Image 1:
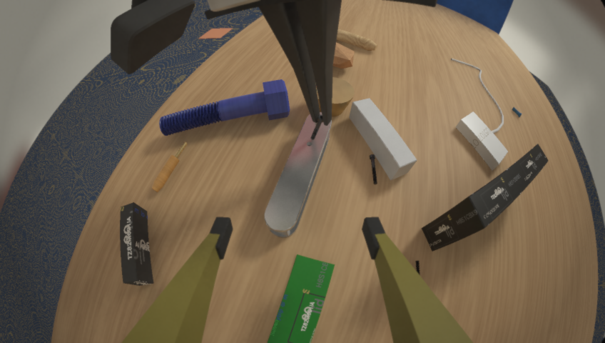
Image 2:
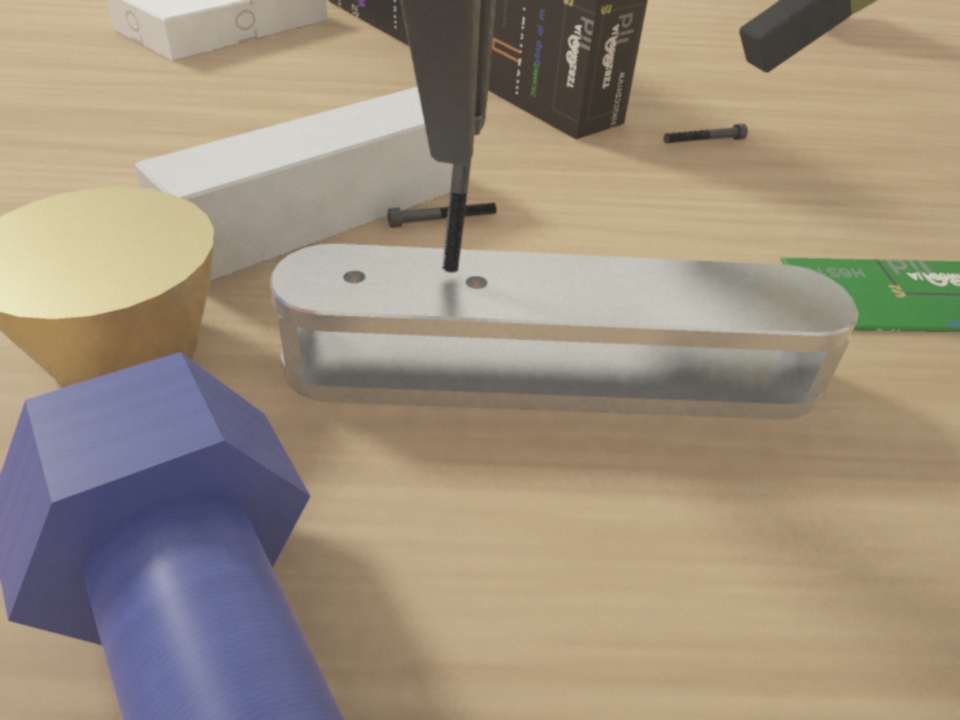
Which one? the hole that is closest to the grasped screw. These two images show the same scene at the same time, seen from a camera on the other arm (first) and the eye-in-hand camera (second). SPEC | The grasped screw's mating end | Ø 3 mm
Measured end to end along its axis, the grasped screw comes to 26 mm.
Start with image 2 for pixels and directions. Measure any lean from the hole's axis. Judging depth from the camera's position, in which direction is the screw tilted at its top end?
Away from the camera's position

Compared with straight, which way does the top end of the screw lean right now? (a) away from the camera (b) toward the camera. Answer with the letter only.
a

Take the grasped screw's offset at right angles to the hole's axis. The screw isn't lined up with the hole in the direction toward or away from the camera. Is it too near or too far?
Too far

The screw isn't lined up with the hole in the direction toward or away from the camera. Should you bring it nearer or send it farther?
Nearer

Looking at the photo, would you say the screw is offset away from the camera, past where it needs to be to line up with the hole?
Yes

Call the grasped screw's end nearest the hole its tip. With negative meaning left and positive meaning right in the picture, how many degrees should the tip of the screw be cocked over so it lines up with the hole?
4°

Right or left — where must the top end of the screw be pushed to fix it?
It must be pushed to the left.

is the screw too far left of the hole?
yes
